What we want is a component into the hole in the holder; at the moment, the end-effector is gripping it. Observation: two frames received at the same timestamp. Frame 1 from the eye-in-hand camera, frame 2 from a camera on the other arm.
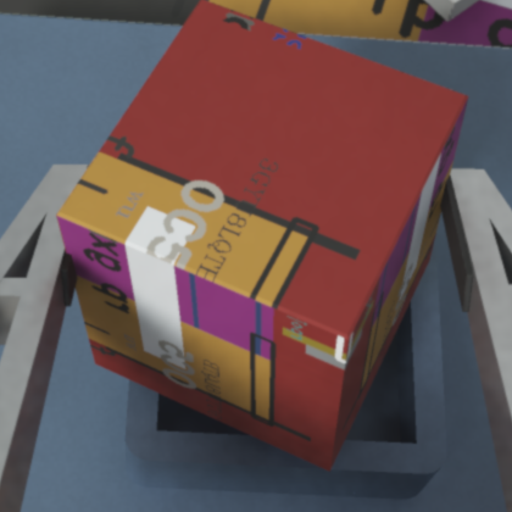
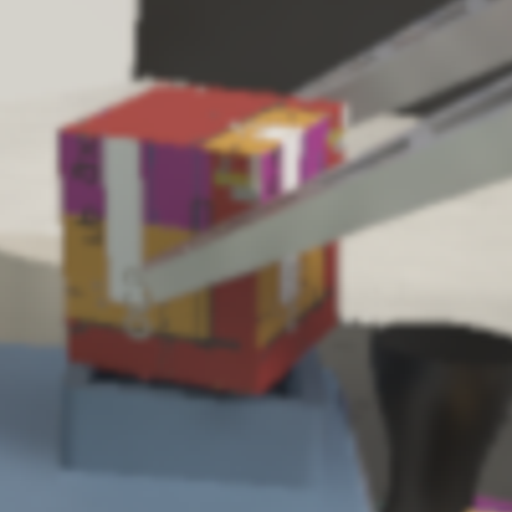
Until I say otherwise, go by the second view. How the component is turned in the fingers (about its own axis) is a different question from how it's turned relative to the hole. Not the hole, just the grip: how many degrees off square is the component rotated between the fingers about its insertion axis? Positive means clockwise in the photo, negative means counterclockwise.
25°
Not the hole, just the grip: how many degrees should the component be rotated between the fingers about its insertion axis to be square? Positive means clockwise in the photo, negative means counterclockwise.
-25°
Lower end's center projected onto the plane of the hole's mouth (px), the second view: [204, 367]
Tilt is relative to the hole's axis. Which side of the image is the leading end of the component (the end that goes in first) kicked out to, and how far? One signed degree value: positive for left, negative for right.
-5°
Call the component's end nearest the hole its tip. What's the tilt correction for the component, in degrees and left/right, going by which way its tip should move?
5° left
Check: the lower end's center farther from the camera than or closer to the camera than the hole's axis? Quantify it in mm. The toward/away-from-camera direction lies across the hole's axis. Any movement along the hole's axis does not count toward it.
3.7 mm closer
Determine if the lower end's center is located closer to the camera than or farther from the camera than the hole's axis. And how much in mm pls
3.7 mm closer
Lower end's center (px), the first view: [266, 312]
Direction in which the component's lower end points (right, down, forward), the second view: [0.00, 0.88, 0.48]
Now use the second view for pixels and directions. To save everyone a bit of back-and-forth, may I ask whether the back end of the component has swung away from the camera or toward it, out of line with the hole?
Toward
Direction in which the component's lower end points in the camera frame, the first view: [0.02, 0.53, 0.85]
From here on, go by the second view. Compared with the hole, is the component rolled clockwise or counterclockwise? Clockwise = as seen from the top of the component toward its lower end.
Clockwise
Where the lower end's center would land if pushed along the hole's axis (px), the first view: [263, 323]
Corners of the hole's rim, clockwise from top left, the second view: [101, 326], [294, 342], [304, 400], [87, 382]
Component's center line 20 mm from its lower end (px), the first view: [267, 241]
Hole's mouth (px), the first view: [288, 315]
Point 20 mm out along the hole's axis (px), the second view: [205, 252]
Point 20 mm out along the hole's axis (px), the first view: [305, 259]
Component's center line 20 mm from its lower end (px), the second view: [205, 234]
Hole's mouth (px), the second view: [196, 361]
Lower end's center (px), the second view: [206, 344]
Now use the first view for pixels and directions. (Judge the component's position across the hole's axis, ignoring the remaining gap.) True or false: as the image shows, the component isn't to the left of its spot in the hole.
False
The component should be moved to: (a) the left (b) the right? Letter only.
b
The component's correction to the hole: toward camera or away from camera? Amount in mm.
Away from camera, 2.3 mm.
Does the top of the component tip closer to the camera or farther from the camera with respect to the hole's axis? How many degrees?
3° farther
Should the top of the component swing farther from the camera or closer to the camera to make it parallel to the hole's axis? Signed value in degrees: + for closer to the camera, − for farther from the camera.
3
